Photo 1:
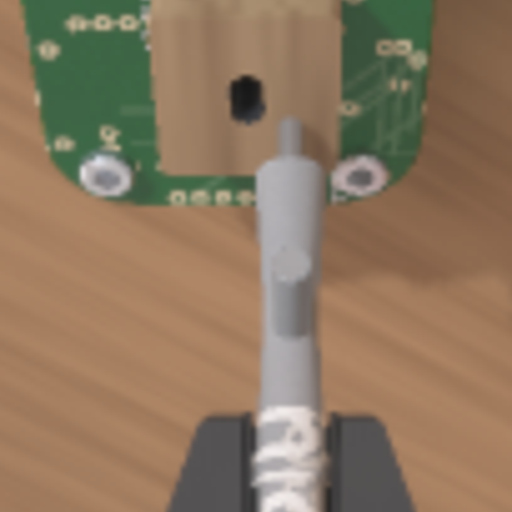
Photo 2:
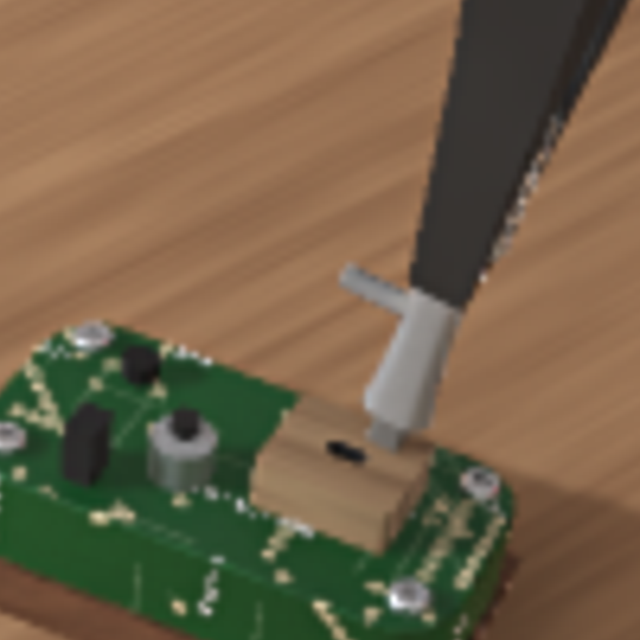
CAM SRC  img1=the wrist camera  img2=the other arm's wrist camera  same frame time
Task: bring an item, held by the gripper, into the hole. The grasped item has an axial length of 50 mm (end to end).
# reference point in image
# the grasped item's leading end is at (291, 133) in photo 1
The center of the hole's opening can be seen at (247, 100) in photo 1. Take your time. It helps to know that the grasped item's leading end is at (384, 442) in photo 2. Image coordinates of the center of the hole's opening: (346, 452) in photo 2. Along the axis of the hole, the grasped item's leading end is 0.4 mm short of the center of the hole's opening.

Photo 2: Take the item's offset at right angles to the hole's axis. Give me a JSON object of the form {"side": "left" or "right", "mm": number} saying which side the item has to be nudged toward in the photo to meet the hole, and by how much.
{"side": "left", "mm": 4.2}
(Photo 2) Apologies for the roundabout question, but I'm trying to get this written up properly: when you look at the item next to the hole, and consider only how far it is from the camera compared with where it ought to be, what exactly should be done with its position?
Move it closer to the camera
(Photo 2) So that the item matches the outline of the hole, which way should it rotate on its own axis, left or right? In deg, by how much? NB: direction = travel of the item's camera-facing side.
Can't tell exactly from this view: somewhere between 14° left and 13° right. A closer look or another angle would help.
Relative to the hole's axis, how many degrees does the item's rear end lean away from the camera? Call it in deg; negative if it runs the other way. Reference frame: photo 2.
-2
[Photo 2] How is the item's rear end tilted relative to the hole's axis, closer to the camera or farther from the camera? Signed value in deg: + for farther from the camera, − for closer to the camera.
-2
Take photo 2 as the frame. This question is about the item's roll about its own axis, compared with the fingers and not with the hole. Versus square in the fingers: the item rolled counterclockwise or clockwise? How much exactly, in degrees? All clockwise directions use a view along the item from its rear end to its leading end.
Hard to tell from this view: somewhere between 14° clockwise and 14° counterclockwise. I'd look again from closer, or from another side.
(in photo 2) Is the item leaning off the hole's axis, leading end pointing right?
No
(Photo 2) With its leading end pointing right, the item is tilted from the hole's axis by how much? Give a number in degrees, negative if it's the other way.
-7
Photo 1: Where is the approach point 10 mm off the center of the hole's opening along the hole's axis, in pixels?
(244, 191)
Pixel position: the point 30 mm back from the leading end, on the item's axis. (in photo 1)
(291, 473)
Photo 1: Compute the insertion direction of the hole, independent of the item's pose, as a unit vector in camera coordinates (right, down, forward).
[-0.01, -0.75, 0.66]
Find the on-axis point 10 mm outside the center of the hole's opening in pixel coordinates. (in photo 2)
(359, 385)
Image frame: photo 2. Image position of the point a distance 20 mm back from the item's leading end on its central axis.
(433, 315)
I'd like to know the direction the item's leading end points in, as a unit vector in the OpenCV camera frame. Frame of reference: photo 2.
[-0.23, 0.63, 0.74]
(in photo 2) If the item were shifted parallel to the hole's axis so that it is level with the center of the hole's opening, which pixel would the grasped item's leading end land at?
(383, 445)
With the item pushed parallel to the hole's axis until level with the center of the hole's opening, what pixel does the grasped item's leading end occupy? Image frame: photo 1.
(291, 130)
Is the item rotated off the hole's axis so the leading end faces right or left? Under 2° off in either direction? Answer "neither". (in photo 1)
neither
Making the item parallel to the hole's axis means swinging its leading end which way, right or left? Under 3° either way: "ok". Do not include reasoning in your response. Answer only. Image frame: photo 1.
ok
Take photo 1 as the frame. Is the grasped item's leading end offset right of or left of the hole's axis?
Right
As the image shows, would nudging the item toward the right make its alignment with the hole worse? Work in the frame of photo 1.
Yes
